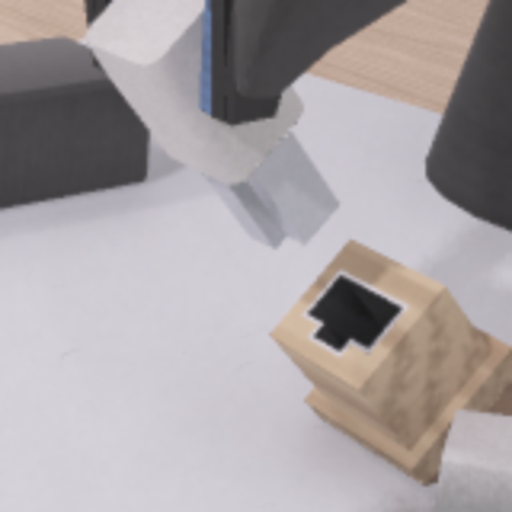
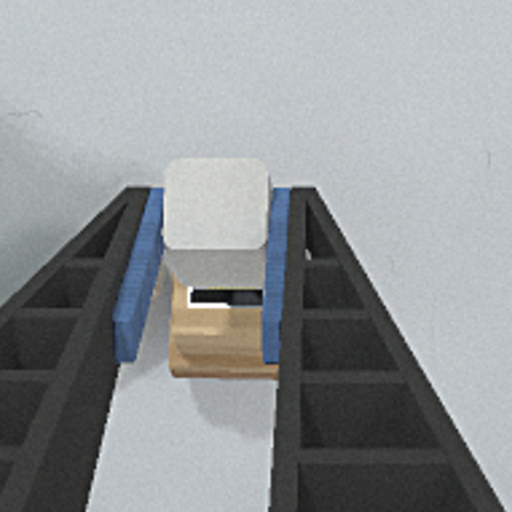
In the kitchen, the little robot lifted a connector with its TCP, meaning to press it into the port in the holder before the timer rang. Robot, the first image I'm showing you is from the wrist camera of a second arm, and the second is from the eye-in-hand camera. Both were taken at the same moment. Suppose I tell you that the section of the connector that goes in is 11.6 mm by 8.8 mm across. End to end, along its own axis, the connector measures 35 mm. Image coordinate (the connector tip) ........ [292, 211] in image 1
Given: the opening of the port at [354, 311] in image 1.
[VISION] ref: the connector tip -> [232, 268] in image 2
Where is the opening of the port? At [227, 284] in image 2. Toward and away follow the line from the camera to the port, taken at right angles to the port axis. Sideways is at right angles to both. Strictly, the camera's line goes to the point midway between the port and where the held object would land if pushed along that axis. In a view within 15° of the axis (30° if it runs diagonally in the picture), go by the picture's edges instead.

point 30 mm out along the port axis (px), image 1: [244, 171]
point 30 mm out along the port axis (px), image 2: [215, 231]
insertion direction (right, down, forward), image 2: [0.03, 0.39, 0.92]
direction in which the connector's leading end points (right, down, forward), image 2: [0.04, 0.36, 0.93]
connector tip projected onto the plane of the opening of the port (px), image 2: [237, 297]
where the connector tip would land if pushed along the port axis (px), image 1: [355, 292]

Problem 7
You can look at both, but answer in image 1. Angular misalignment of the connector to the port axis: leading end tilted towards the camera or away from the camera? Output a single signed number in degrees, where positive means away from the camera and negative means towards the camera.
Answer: 0

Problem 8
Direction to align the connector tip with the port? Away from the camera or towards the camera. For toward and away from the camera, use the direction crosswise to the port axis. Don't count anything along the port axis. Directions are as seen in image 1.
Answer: towards
